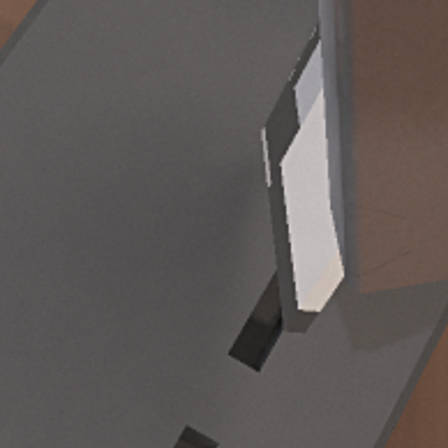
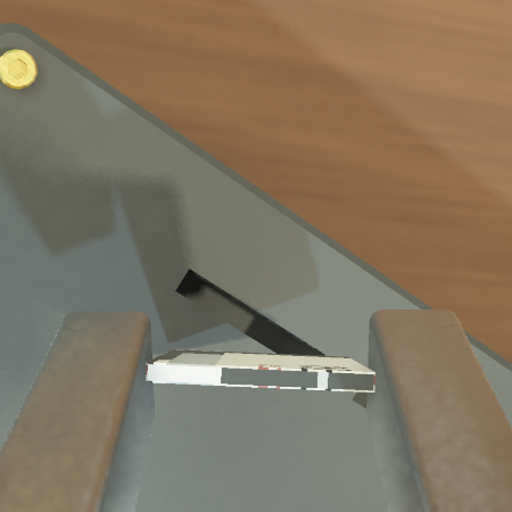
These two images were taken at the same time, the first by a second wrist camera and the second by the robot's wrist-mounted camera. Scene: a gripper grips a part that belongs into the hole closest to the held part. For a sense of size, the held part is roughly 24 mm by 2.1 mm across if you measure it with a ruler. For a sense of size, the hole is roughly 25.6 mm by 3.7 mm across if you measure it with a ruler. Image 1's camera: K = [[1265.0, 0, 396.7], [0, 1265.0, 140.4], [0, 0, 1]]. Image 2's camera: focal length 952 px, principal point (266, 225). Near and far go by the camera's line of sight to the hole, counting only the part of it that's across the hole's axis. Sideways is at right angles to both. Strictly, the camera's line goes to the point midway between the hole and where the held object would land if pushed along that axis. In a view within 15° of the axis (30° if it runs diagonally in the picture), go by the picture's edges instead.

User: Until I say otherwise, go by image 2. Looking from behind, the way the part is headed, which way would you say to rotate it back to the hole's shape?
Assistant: Clockwise.

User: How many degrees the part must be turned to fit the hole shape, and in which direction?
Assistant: 29° clockwise

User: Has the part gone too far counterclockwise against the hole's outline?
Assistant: Yes

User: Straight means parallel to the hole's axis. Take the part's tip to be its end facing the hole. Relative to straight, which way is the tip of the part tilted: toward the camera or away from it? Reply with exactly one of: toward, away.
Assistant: away

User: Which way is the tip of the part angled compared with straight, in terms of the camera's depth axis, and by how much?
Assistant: Away from the camera, 24°

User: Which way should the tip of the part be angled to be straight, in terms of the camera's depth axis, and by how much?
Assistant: Toward the camera, 24°

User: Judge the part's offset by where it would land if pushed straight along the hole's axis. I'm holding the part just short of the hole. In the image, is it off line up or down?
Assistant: down

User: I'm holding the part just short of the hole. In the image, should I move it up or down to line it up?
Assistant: up

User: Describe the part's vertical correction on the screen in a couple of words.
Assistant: Move it up

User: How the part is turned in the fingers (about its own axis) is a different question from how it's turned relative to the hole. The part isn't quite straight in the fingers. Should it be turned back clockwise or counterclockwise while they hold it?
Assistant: It should be turned back counterclockwise, 3 degrees.

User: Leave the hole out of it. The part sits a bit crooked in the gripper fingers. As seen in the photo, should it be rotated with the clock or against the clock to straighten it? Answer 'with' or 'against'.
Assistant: against

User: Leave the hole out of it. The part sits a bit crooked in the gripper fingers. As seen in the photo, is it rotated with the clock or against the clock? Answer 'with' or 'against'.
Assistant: with
